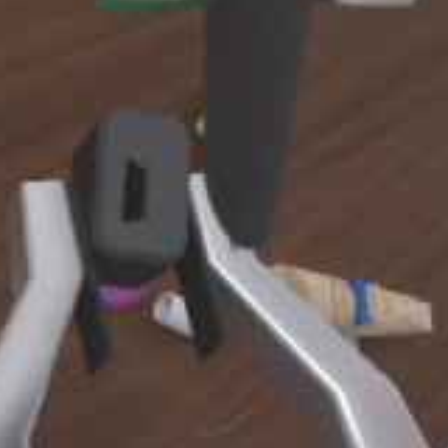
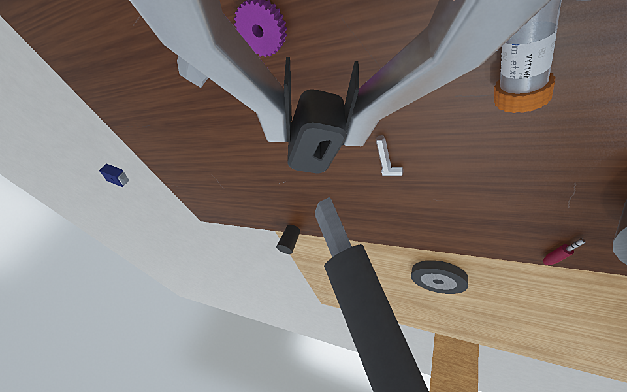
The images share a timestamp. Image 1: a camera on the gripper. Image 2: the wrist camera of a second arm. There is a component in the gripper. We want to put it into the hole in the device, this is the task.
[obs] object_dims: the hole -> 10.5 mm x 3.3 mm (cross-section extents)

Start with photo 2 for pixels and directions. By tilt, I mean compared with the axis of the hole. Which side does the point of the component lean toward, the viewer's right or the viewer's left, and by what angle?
The viewer's left, 19.7°

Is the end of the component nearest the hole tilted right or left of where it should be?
left

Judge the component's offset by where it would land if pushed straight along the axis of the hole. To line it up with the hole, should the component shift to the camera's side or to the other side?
the other side

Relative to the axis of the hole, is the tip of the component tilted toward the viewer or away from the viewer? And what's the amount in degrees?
Toward, 8.6 degrees

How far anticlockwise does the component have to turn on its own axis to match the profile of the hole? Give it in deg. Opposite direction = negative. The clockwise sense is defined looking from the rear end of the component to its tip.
-10.7
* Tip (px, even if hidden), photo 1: (236, 216)
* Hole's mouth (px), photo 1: (135, 191)
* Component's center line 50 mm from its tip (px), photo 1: (253, 29)
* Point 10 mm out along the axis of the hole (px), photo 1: (157, 169)
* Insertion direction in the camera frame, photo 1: [-0.40, 0.29, 0.87]
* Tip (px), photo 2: (321, 206)
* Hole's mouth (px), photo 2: (321, 150)
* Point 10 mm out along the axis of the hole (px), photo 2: (322, 175)
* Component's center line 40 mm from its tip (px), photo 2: (393, 378)
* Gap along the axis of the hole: 29 mm
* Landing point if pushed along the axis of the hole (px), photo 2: (318, 121)
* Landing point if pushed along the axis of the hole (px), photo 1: (162, 274)

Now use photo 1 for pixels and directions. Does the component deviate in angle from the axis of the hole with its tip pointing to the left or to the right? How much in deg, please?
Right, 21.4 degrees

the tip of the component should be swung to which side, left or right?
left
